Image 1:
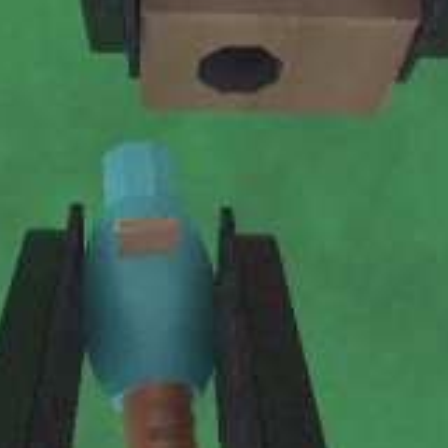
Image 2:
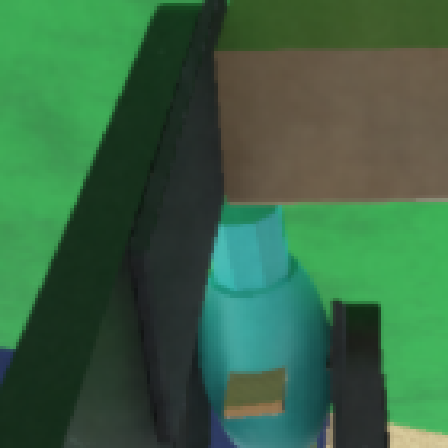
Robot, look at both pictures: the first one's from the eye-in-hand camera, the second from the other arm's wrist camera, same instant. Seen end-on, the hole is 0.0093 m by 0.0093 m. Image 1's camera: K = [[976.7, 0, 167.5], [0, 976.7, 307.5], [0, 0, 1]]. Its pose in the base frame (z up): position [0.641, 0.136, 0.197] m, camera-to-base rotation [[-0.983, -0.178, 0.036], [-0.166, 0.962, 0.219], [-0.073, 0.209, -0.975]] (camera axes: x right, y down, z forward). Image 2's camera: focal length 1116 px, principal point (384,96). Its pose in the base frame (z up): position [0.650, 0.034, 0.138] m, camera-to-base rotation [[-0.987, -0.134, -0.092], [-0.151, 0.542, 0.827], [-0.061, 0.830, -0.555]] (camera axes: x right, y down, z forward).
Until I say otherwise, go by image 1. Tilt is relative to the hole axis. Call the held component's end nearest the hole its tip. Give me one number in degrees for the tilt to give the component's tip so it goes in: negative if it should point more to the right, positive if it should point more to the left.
-6°

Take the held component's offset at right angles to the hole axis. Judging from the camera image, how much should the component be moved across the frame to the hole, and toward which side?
12.0 mm toward the right

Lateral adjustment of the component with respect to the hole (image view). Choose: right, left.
Right

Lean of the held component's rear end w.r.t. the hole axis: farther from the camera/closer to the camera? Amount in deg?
Closer, 3°

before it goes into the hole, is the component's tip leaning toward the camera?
no

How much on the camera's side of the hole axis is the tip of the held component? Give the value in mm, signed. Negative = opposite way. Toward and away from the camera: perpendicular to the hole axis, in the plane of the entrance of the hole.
-5.5

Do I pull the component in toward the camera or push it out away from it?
Pull it in toward the camera, 5.5 mm.

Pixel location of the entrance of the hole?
(239,71)

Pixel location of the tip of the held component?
(136,160)

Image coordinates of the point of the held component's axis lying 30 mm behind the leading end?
(157,401)

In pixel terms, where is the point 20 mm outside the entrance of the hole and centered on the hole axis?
(241,227)

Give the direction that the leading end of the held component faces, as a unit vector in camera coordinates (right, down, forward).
[-0.09, -0.92, 0.39]

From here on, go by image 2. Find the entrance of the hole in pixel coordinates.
(348,160)

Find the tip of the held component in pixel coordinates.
(243,208)

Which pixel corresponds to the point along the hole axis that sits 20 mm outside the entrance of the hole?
(351,322)

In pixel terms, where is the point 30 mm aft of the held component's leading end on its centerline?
(280,431)

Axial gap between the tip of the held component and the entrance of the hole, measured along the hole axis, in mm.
8.9 mm

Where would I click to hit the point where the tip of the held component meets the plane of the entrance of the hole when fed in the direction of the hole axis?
(238,136)

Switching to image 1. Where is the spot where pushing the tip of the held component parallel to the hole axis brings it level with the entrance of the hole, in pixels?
(138,96)

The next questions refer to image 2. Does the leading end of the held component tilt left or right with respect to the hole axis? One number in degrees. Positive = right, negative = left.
-6

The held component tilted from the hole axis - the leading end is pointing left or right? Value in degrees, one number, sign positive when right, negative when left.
-6
